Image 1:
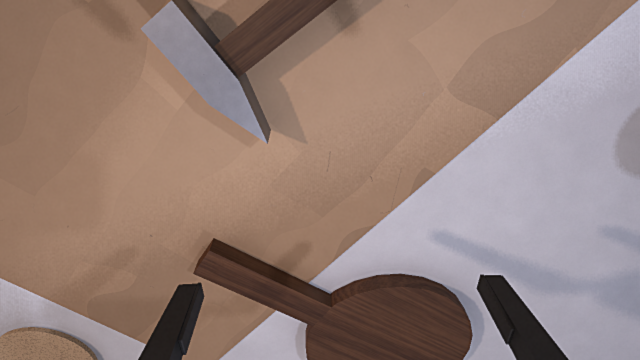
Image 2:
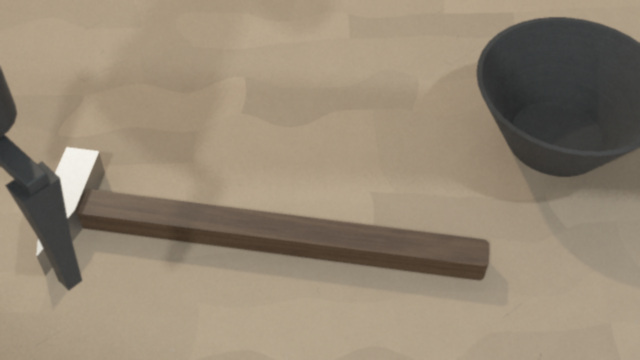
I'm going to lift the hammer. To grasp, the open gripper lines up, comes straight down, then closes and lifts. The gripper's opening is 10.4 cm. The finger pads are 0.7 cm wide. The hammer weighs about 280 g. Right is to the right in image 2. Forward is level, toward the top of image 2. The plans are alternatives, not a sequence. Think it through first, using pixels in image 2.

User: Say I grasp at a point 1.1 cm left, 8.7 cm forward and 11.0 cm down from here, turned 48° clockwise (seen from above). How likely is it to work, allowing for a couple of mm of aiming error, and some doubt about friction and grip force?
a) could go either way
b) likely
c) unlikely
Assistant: Open fingertips: (44, 275) and (79, 144)
Their height above the table: 0.4 cm
Way in: clear.
The fingers overlap it by 1.7 cm from their tips.
Width at the pads: 8.4 cm
Once gripped, the pads press on it head-on.
Weight: about 280 g
Center of mass: (103, 205), 2.9 cm horizontally from the middle of where it's gripped
The pads can hold that.
Answer: b

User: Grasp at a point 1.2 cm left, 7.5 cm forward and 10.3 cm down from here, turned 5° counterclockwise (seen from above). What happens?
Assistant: Open fingertips: (2, 173) and (114, 258)
Their height above the table: 1.1 cm
Way in: clear.
The fingers overlap it by 1.0 cm from their tips.
Width at the pads: 2.4 cm
Once gripped, the pads press on it about 10° from head-on.
Weight: about 280 g
Center of mass: (103, 205), 2.7 cm horizontally from the middle of where it's gripped
The pads can hold that.
Answer: It's held firmly, and lifts cleanly.

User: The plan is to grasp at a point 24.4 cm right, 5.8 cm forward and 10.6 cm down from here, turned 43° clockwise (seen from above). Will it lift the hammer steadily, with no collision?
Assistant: Open fingertips: (458, 175) and (486, 316)
Their height above the table: 0.9 cm
Way in: clear.
The fingers overlap it by 0.7 cm from their tips.
Width at the pads: 2.0 cm
Once gripped, the pads press on it about 10° from head-on.
Weight: about 280 g
Center of mass: (103, 205), 23.2 cm horizontally from the middle of where it's gripped
That's more twist than the pads can resist.
Answer: No.
